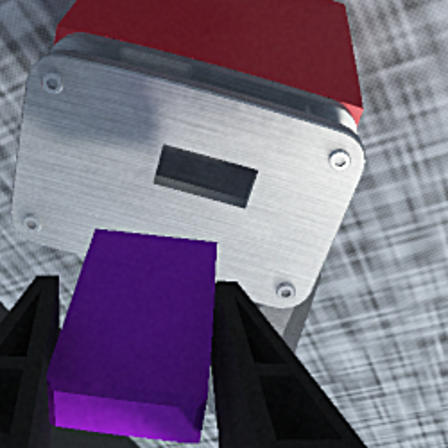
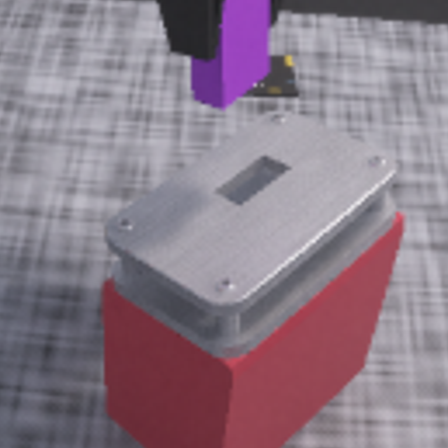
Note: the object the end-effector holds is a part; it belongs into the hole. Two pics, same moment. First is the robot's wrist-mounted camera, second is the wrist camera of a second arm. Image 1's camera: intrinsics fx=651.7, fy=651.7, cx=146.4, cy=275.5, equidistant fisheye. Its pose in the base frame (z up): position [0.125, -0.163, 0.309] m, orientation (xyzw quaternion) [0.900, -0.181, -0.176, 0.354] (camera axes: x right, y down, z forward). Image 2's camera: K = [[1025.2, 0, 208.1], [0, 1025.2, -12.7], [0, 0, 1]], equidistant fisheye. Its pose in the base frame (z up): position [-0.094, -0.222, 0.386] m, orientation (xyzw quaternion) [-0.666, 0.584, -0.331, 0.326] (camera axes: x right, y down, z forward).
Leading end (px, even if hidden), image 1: (155, 254)
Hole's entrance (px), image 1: (205, 176)
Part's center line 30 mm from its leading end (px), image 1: (127, 396)
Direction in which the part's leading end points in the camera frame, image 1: [0.12, -0.59, 0.80]
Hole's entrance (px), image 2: (252, 179)
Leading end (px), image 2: (231, 89)
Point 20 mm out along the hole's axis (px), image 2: (248, 112)
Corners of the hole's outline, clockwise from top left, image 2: (213, 191), (264, 154), (291, 167), (240, 206)
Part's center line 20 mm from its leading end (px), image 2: (229, 11)
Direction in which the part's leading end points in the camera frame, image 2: [0.03, 0.90, 0.44]
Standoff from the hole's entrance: 29.4 mm
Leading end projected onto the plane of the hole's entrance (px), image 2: (239, 191)
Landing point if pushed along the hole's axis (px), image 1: (176, 171)
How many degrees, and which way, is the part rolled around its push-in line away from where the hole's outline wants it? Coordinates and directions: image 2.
8.9° counterclockwise.
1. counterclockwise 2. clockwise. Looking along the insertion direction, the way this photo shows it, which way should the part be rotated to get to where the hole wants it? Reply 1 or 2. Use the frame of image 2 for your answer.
2
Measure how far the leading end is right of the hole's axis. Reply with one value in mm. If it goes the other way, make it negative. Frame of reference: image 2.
-3.5
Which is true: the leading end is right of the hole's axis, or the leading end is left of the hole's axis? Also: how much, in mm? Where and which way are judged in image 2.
Left, 3.5 mm
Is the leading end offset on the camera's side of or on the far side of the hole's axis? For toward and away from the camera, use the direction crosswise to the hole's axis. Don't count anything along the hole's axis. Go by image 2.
Camera's side
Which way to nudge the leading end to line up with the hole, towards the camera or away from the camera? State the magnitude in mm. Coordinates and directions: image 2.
Away, 4.3 mm
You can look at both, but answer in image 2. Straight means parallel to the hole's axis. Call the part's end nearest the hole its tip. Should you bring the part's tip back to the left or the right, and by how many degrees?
The right, 2.3°
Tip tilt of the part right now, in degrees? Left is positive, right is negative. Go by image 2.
+2.3°
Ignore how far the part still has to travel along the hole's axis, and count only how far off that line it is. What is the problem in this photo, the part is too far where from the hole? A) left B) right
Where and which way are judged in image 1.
A
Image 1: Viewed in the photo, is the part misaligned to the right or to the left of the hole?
Left
